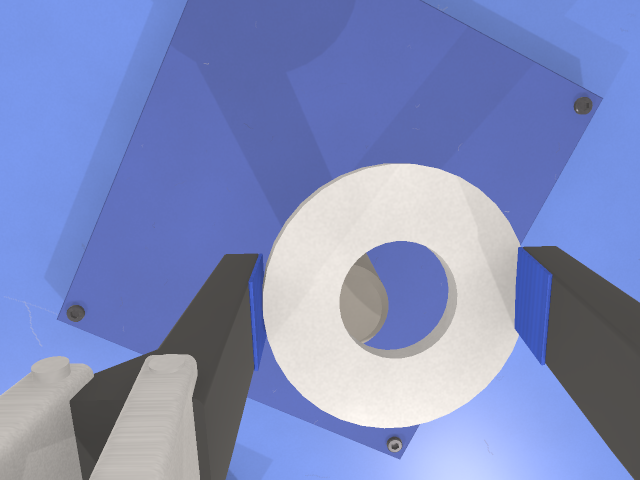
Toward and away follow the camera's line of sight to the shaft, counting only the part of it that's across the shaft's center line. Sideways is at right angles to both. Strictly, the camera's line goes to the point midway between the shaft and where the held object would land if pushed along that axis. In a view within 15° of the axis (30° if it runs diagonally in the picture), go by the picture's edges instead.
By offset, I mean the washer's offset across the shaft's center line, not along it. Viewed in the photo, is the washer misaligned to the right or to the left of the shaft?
Right

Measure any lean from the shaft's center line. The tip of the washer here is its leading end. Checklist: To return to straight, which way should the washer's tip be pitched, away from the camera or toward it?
The tip should be pitched 2° toward the camera.

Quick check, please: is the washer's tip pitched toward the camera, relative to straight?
No

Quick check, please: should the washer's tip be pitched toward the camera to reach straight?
Yes

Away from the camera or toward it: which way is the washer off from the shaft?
toward

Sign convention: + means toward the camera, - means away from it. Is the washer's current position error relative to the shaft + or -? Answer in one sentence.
The error is +.

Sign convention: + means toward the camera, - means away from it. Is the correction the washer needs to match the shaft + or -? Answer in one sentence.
The correction is -.

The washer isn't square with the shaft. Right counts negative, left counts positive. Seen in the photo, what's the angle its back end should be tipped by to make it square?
6°

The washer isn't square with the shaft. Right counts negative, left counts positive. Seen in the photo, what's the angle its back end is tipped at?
-6°

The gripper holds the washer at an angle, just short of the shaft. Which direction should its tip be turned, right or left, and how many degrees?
Right, 6 degrees
